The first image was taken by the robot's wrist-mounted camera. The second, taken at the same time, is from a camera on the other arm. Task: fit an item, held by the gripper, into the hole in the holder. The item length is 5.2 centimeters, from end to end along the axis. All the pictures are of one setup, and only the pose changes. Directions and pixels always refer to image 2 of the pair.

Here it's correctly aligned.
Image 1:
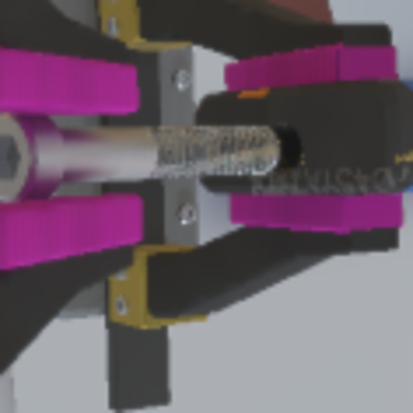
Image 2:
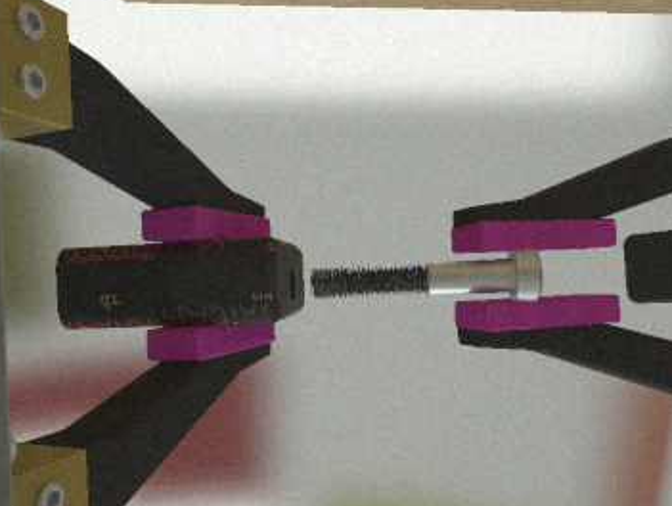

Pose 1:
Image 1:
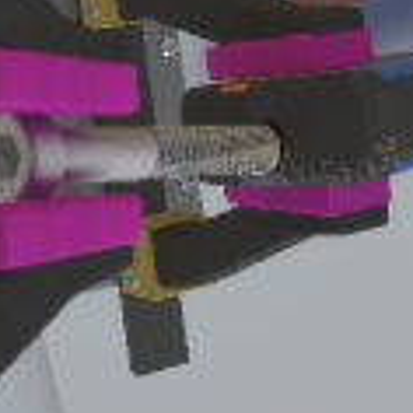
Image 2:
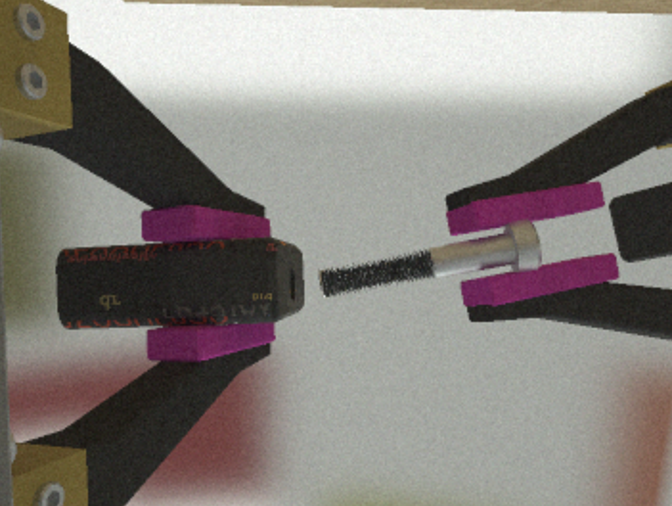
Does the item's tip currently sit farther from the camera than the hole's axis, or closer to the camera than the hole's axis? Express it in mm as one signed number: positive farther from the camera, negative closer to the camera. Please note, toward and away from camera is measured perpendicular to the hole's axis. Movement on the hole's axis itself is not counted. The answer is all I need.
+5.0
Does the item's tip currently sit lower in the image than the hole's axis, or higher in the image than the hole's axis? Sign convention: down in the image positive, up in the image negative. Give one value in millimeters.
+0.3
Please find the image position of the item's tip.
(321,284)
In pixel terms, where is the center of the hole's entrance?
(292,284)

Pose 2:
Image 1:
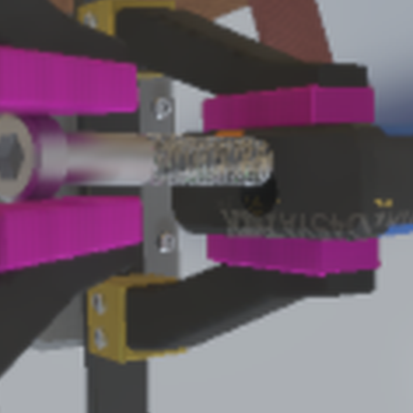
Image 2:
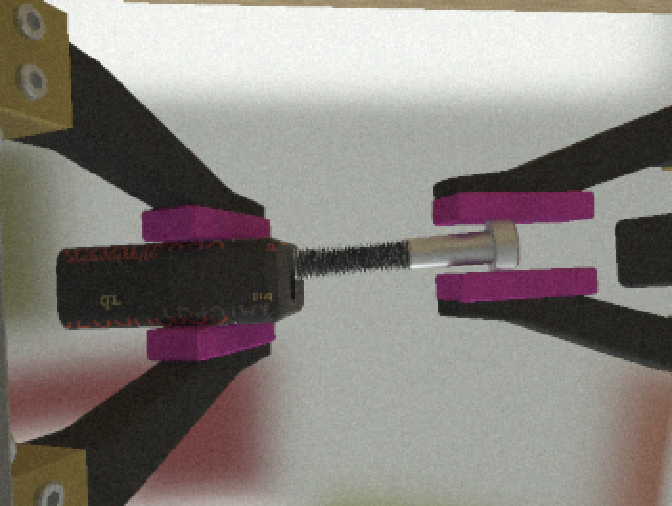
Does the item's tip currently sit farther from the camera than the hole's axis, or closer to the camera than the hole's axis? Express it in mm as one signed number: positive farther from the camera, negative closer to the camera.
+0.4
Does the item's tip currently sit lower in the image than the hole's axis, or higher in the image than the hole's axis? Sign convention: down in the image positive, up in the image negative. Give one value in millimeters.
-4.9
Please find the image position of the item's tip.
(294,264)
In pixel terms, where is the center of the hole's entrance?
(292,284)

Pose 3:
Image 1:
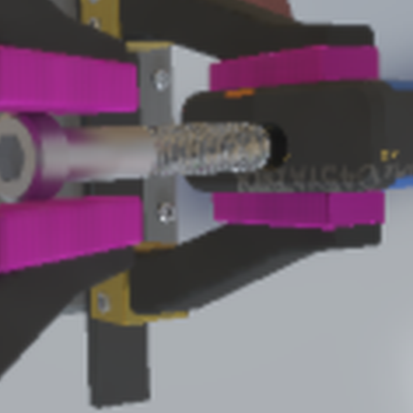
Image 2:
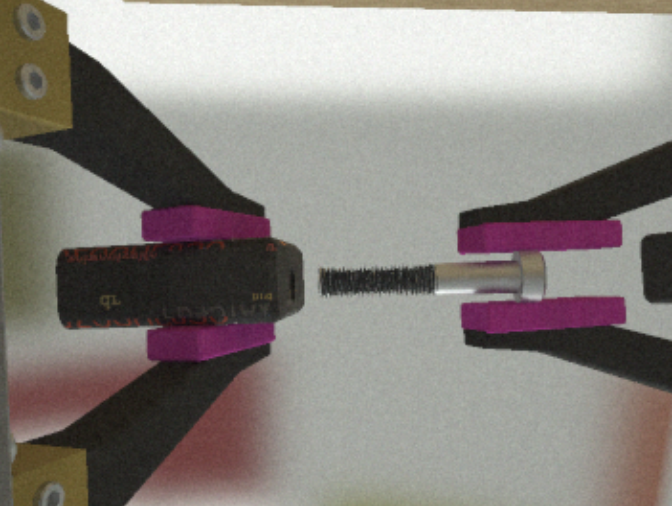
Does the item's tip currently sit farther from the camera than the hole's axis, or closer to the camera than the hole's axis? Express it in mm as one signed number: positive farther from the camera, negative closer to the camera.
+2.0
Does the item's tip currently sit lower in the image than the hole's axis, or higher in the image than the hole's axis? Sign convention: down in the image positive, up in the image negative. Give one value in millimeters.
-0.2
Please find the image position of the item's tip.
(319,282)
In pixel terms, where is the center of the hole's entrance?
(292,284)

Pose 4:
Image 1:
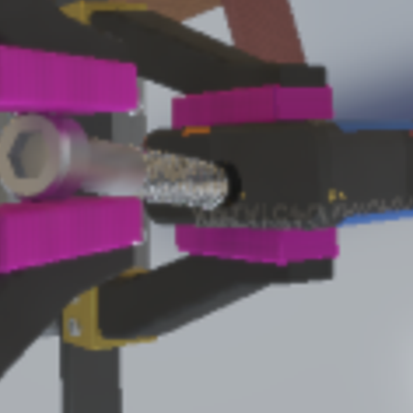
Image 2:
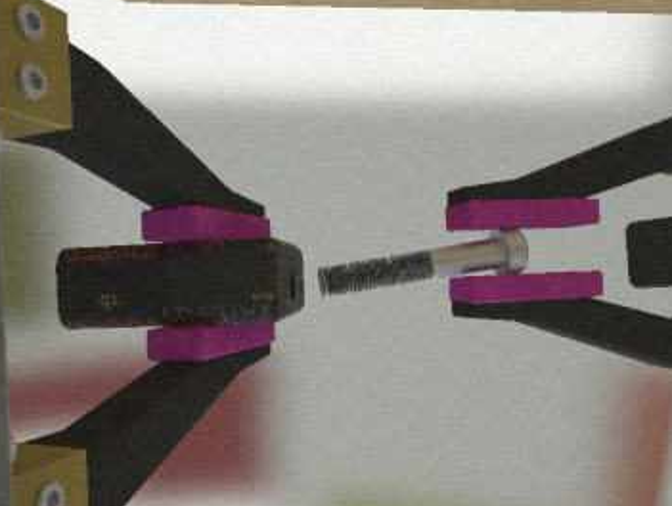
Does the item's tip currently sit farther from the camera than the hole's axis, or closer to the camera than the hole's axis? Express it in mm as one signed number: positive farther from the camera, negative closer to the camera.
+2.7
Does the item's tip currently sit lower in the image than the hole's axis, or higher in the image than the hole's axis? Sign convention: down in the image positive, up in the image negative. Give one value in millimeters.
-0.1
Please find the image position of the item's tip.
(321,282)
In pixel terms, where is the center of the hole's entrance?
(292,284)

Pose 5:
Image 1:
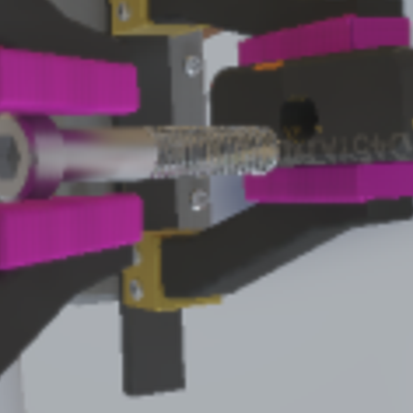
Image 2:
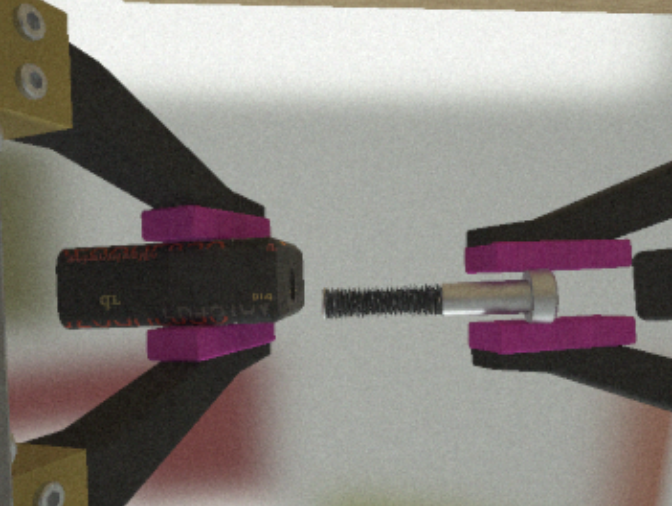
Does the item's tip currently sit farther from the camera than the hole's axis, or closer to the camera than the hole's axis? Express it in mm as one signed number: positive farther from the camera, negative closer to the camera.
-1.4
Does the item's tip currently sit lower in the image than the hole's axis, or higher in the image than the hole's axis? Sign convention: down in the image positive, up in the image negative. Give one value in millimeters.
+5.0
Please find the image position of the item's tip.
(323,303)
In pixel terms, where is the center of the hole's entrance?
(292,284)
